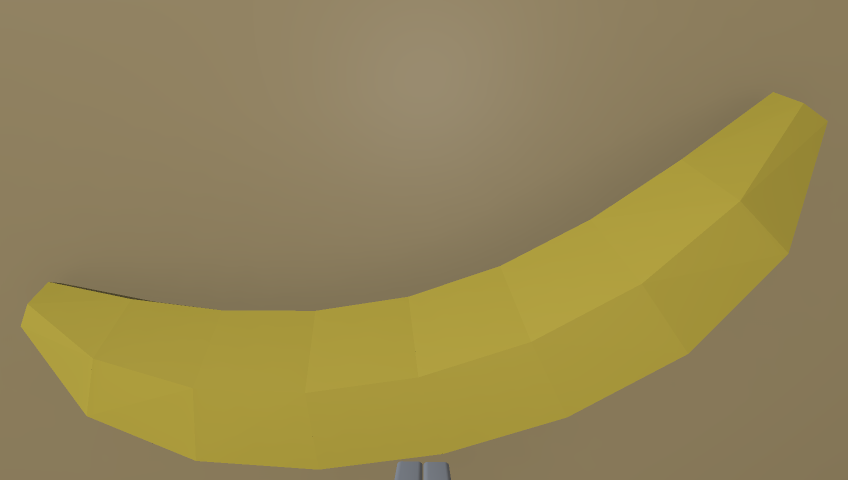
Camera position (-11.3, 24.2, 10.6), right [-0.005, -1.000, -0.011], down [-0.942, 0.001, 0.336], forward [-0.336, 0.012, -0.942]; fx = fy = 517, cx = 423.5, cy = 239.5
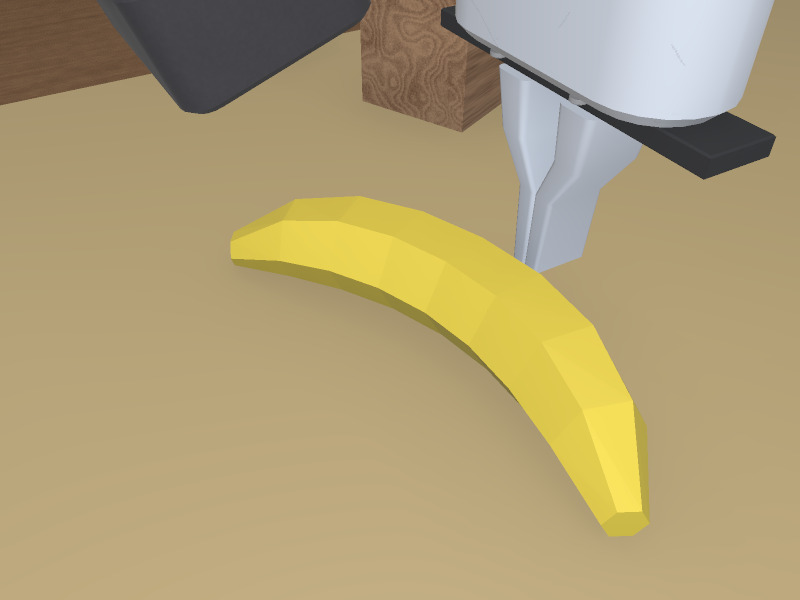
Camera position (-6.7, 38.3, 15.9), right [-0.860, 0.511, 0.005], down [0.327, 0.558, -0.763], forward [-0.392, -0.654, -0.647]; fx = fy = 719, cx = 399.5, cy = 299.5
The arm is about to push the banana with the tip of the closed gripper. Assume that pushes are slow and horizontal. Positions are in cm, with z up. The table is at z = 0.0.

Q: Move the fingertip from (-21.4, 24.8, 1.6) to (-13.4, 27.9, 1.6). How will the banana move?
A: It slides, and turns clockwise by about 50° (seen from above).
